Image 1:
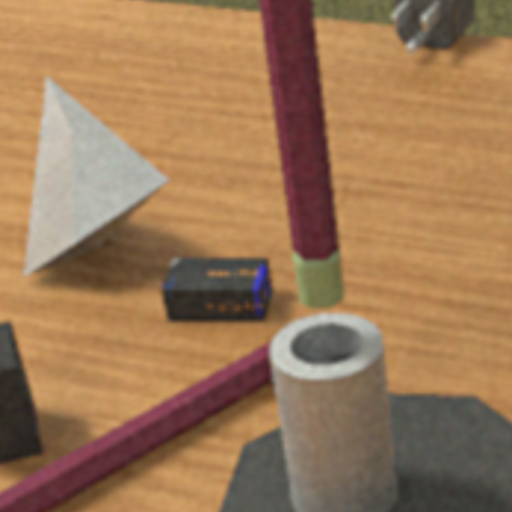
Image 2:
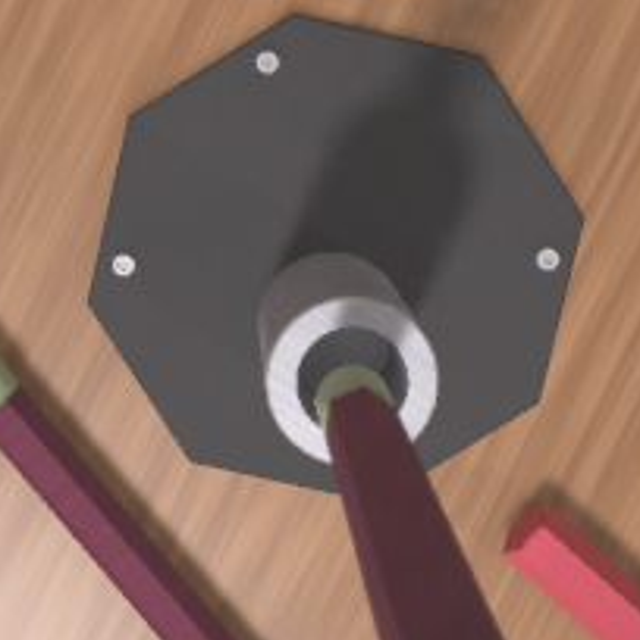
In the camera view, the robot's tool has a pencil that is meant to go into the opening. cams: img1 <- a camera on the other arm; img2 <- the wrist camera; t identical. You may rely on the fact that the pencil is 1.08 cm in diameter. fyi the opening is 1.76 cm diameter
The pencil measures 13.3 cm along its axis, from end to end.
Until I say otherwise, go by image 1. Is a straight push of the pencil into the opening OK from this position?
Yes. It's lined up and straight, so push it straight in.
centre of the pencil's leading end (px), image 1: (322, 299)
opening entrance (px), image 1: (326, 344)
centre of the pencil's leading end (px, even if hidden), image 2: (351, 399)
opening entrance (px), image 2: (352, 382)
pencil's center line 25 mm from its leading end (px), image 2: (368, 445)
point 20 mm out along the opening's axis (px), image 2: (363, 414)
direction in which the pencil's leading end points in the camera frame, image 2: [-0.01, -0.08, 1.00]
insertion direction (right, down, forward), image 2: [0.00, -0.08, 1.00]
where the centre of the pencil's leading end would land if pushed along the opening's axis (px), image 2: (345, 381)
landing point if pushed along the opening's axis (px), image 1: (327, 341)
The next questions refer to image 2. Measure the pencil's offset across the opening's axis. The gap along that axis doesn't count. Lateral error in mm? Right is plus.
-1.1 mm
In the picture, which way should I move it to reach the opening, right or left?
right
